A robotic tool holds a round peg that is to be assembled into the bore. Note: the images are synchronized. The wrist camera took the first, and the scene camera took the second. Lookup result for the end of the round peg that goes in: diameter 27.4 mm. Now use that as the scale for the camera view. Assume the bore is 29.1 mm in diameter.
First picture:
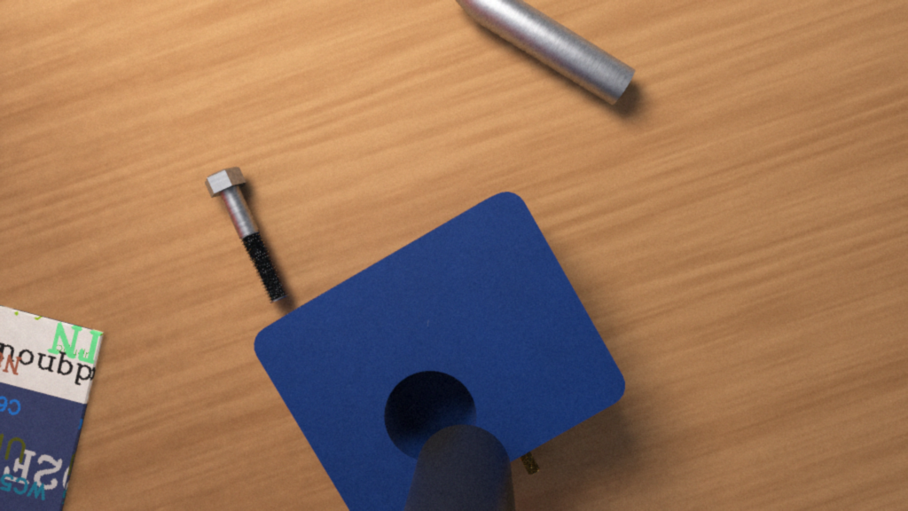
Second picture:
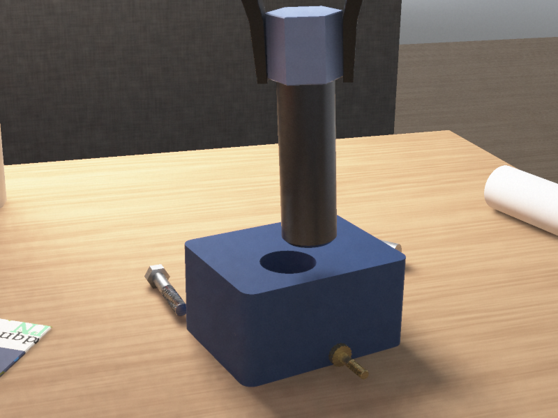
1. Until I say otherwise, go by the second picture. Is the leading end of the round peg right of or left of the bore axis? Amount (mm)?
right, 10.5 mm
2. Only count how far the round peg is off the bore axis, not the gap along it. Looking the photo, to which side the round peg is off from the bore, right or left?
Right
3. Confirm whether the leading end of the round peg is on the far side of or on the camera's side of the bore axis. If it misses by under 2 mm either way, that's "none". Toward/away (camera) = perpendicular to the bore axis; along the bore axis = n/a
camera's side
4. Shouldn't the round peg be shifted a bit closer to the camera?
No
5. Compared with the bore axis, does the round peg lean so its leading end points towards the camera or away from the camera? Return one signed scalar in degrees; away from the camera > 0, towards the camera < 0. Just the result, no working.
0
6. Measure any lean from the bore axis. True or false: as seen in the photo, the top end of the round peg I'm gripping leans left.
True
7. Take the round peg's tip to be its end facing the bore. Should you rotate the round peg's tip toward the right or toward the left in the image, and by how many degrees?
Toward the left, 3°
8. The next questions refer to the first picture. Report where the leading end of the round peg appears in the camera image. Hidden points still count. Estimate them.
(463, 468)
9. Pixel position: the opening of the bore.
(430, 416)
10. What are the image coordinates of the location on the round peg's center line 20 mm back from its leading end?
(461, 497)
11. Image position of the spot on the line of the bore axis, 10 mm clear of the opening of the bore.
(429, 426)
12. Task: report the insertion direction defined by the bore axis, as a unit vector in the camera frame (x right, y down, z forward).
[0.00, -0.06, 1.00]
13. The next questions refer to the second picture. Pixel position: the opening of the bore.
(288, 261)
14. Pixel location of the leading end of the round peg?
(309, 238)
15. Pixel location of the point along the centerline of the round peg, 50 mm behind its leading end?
(307, 141)
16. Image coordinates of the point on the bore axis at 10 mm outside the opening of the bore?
(288, 243)
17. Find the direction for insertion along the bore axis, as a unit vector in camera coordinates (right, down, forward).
[-0.01, 0.94, 0.35]
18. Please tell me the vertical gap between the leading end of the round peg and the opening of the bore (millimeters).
17.1 mm
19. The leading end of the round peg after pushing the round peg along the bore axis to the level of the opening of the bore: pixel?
(308, 270)
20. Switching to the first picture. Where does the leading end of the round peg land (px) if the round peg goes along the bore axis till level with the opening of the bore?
(462, 447)
